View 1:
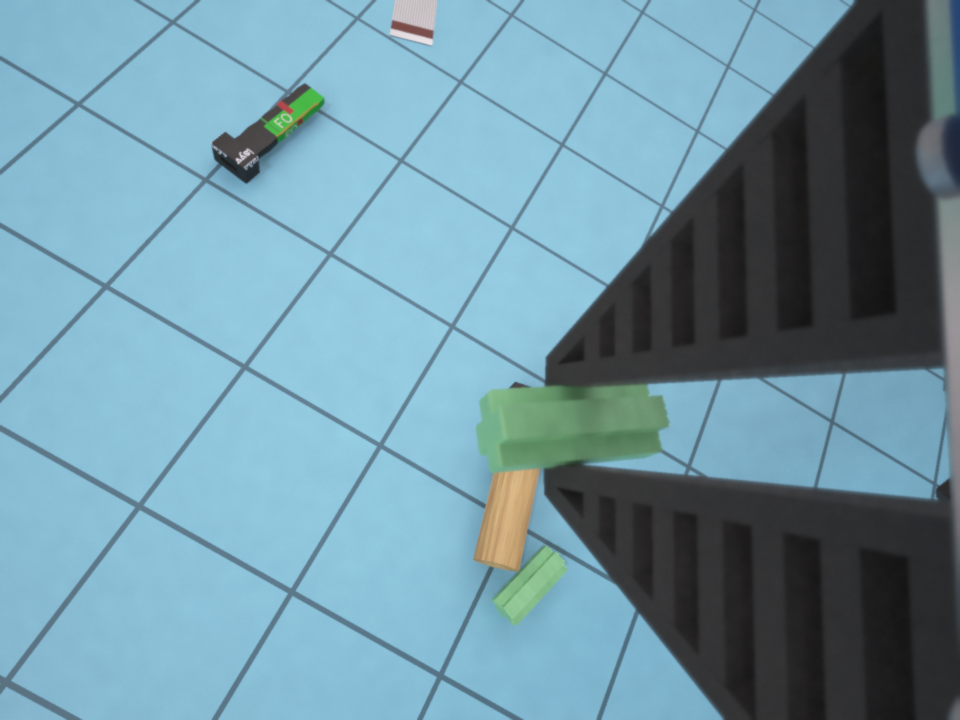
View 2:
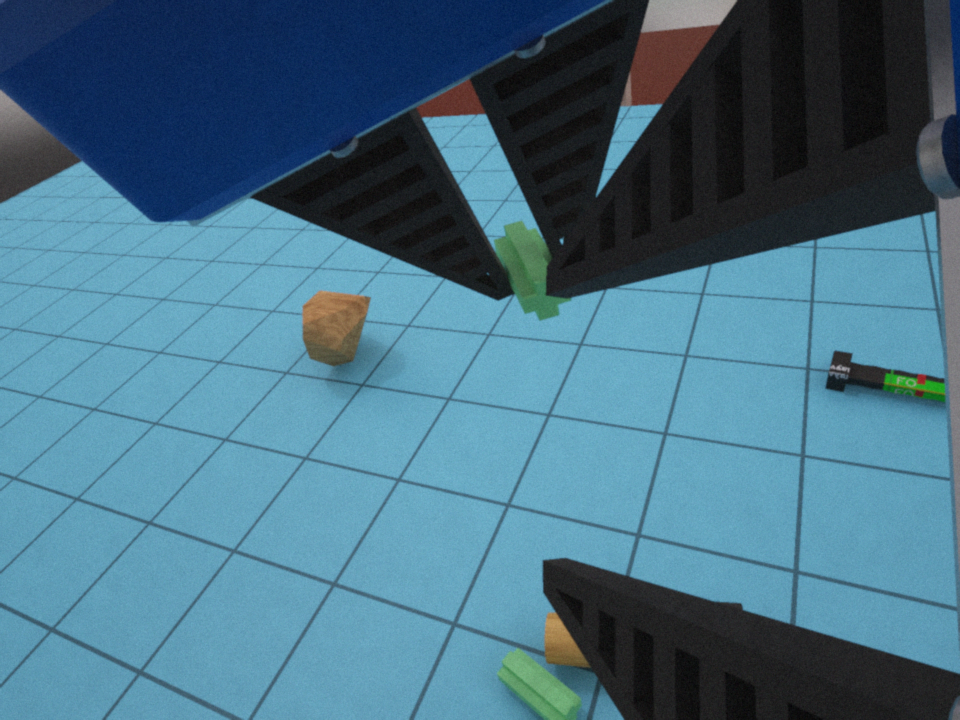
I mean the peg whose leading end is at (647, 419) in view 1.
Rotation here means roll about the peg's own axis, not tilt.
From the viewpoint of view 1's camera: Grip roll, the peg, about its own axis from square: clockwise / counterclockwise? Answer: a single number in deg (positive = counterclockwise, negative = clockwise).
15
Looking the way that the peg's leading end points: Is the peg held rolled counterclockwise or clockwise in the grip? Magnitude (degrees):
15° counterclockwise
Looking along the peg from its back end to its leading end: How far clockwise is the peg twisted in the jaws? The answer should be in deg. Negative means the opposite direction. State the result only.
-15
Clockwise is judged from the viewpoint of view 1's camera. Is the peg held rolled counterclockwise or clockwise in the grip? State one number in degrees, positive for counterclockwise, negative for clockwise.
15
